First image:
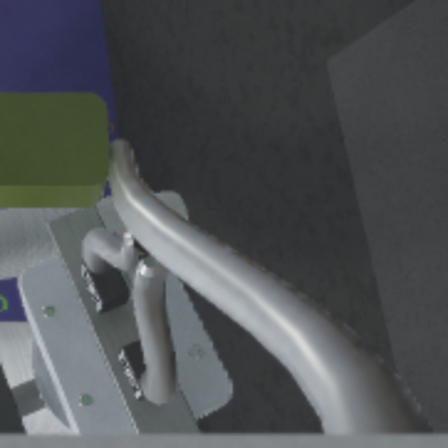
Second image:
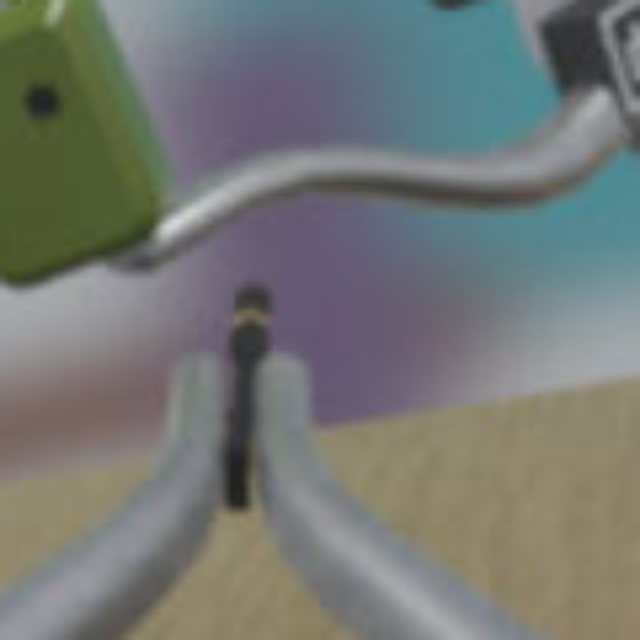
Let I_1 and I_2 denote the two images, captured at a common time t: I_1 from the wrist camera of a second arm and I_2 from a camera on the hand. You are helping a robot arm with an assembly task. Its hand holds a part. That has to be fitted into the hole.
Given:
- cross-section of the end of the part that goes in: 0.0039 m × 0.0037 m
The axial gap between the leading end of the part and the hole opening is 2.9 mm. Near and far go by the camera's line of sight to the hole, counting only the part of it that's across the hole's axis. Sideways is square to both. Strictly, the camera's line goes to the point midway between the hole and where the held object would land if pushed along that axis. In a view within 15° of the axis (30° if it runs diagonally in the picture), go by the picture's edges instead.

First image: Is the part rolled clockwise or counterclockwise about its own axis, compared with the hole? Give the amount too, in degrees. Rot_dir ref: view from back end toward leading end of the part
Hard to tell from this view: probably between 32° clockwise and 2° counterclockwise. I'd look again from closer, or from another side.
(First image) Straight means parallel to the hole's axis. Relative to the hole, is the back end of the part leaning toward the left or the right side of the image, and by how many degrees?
Toward the right side, 11 degrees
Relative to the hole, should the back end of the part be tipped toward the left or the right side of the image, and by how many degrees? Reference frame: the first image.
Toward the left side, 11 degrees
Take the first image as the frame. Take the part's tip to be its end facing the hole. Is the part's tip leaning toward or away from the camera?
It's leaning toward the camera.
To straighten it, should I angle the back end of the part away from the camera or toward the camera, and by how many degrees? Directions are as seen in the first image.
Toward the camera, 8 degrees
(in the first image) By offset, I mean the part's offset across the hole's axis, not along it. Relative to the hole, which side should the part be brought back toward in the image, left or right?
Left
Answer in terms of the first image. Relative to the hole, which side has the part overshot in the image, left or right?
Right
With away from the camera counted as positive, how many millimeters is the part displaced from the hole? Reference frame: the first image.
-8 mm
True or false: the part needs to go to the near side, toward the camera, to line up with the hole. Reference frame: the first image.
False
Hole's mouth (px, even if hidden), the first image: [20, 182]
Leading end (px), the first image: [140, 241]
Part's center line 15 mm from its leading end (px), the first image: [145, 252]
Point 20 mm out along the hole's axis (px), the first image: [22, 210]
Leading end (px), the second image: [253, 296]
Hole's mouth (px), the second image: [42, 102]
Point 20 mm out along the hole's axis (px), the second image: [7, 145]
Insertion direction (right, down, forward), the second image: [0.04, -0.37, 0.93]
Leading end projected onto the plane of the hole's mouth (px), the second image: [254, 288]
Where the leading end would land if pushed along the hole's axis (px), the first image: [142, 237]
